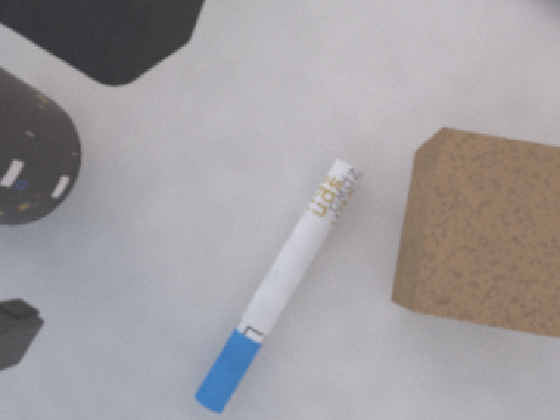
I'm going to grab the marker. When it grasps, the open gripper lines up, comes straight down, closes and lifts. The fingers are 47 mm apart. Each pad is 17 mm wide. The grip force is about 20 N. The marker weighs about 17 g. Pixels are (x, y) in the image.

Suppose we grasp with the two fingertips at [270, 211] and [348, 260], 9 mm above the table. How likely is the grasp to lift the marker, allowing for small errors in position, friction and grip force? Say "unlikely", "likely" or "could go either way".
could go either way
